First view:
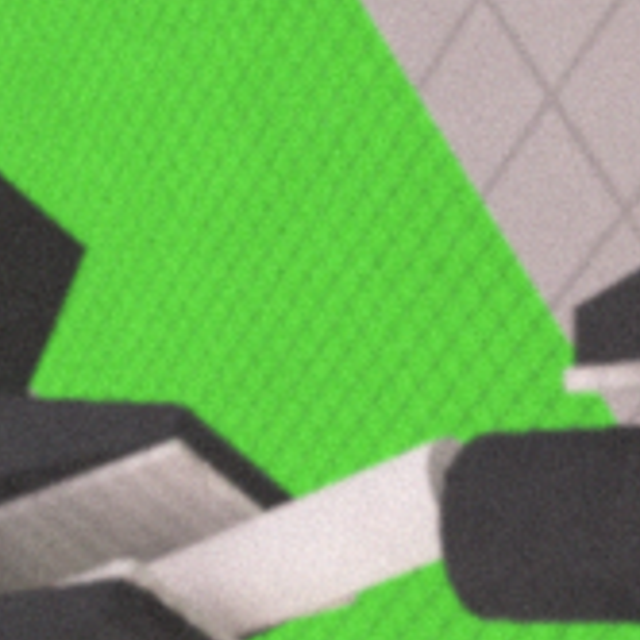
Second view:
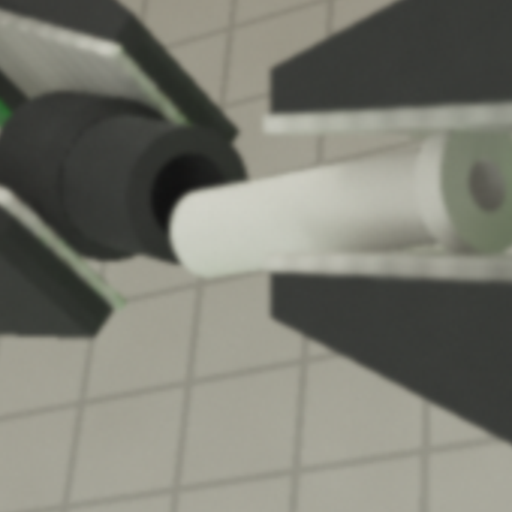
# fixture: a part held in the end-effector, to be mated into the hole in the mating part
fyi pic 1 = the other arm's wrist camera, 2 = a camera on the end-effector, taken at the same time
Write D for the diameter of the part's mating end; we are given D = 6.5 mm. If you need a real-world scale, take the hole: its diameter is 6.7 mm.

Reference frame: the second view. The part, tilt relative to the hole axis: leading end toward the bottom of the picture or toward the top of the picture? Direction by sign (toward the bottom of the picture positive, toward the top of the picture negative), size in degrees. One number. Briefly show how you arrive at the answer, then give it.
Leading end at x=204, y=234
20 mm back along its center line: x=403, y=200
If it were straight, that would be at x=358, y=272
The difference has a component of 80.8 px toward the top of the picture
At about 15.13 px/mm, that's 80.8 / 15.13 = 5.3 mm
Its tail end leans asin(5.3 / 20) = 15° that way, so its leading end points toward the bottom of the picture
=> 15
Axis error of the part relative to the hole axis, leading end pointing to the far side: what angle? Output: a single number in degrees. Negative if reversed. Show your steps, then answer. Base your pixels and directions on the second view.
Leading end at x=204, y=234
20 mm back along its center line: x=403, y=200
If it were straight, that would be at x=358, y=272
The difference has a component of 34.7 px to the far side
At about 12.56 px/mm, that's 34.7 / 12.56 = 2.8 mm
Its tail end leans asin(2.8 / 20) = 8° that way, so its leading end points to the near side
=> -8
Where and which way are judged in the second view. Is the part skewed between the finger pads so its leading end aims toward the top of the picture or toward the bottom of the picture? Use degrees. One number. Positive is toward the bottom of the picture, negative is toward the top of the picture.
7
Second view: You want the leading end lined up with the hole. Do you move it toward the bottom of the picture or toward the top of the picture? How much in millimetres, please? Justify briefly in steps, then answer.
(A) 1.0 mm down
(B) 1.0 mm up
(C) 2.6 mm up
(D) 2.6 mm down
Leading end at x=204, y=234, hole at x=188, y=196
Gap along the axis ≈ 3.0 mm
Pushed straight in, it lands at x=185, y=229
Its miss has a component of 33.5 px toward the bottom of the picture
Scale that way ≈ 12.98 px/mm
Offset = 33.5 / 12.98 = 2.6 mm
=> C
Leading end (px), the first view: x=462, y=489
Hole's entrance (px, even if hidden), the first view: x=492, y=527
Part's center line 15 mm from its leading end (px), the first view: x=270, y=568
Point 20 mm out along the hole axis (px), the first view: x=219, y=531
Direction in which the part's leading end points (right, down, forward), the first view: [0.68, -0.31, -0.66]
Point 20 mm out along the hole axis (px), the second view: x=337, y=227
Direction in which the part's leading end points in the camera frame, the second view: [-0.53, 0.11, 0.84]
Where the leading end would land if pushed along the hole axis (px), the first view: x=506, y=488
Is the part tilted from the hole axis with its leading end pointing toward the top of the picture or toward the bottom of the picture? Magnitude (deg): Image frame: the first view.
17° up
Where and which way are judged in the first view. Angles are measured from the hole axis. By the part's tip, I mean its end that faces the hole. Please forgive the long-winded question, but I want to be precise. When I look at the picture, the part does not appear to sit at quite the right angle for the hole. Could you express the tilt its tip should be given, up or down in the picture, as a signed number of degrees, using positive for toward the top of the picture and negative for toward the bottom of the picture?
-17°
